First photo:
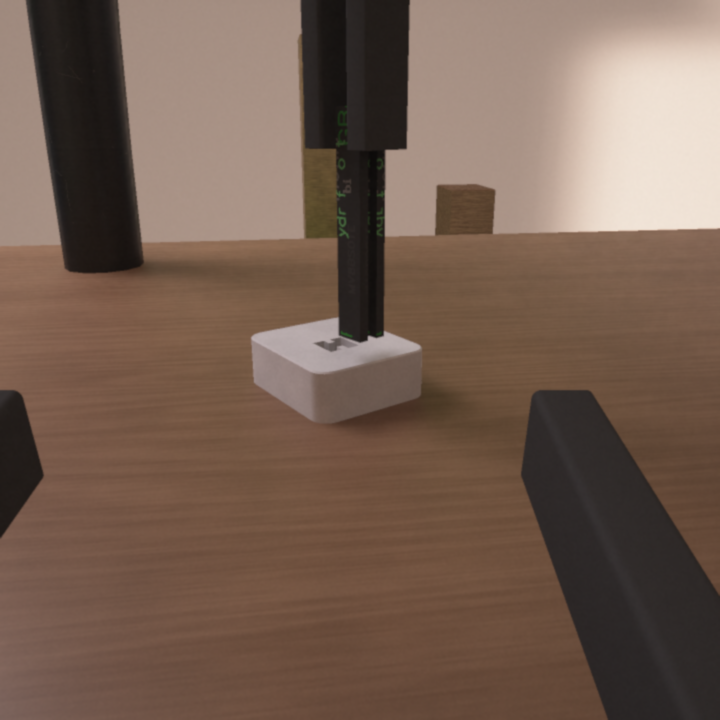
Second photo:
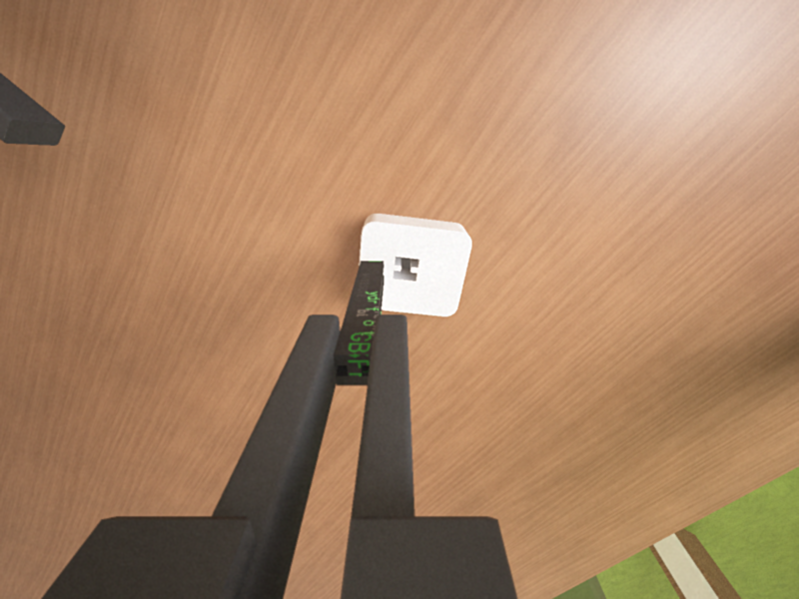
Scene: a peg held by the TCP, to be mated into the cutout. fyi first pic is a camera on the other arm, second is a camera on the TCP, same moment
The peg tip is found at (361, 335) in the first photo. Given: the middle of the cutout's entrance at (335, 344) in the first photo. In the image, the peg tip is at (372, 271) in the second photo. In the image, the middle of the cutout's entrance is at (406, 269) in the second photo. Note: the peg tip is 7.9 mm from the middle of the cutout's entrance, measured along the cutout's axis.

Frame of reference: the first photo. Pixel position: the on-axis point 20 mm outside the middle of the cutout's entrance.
(334, 294)
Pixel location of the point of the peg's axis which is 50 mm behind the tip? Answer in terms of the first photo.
(360, 197)
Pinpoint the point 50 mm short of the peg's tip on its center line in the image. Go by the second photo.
(363, 321)
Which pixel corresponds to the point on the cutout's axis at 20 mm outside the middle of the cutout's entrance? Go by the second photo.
(406, 284)
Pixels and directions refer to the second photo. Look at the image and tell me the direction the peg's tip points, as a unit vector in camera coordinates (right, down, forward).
[0.00, -0.46, 0.89]
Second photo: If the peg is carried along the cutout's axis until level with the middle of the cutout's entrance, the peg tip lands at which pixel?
(373, 265)
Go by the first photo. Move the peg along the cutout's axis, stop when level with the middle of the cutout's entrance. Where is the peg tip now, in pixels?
(361, 356)
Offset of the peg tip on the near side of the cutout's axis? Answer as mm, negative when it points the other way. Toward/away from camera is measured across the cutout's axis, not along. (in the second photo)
1
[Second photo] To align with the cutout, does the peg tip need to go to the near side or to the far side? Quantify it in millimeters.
far side, 1 mm
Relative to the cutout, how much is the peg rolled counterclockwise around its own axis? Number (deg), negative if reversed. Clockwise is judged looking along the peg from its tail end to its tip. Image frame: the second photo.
7
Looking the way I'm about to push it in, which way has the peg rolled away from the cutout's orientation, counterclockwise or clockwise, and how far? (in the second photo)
Counterclockwise, 7°.
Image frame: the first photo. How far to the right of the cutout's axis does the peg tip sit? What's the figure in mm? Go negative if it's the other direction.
10
